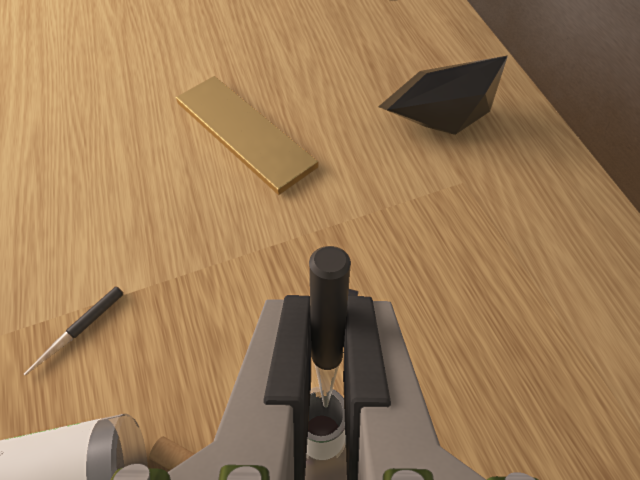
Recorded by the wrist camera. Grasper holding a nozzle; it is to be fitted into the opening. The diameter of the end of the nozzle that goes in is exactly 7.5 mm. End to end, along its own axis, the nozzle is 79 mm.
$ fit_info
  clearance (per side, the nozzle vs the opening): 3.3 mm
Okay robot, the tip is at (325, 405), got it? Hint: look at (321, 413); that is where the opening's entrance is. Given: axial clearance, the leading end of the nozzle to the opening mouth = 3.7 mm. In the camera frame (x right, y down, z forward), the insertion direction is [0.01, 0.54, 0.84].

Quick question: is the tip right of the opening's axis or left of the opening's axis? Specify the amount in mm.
Right, 1.4 mm
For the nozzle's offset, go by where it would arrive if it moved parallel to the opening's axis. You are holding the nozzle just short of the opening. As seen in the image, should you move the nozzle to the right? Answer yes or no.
No
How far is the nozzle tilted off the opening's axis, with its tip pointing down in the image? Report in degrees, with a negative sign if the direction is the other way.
6.8
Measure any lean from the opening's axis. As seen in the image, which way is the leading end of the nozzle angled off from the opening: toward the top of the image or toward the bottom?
bottom
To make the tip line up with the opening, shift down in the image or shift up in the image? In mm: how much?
Down, 1.8 mm
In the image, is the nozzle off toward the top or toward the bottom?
Top
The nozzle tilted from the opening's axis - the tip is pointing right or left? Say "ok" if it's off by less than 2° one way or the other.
ok
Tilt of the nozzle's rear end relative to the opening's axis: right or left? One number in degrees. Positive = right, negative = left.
0.6
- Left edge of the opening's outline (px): (299, 413)
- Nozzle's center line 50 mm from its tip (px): (328, 329)
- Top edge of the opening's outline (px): (321, 391)
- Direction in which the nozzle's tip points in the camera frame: [0.00, 0.63, 0.77]
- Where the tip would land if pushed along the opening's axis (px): (325, 407)
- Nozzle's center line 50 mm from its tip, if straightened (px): (326, 352)
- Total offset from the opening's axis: 2.2 mm
